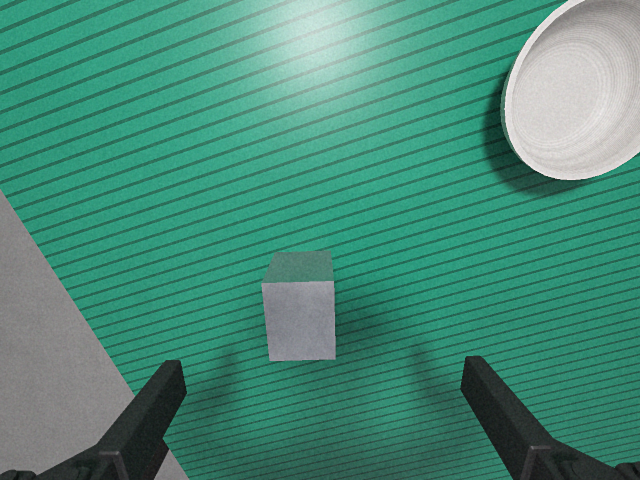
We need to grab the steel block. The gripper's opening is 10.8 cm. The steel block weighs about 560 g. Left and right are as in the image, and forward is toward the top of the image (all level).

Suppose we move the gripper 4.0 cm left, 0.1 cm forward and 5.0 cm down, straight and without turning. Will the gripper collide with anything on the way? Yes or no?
No

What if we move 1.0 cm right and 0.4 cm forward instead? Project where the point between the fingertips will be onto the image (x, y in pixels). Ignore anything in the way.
(348, 365)
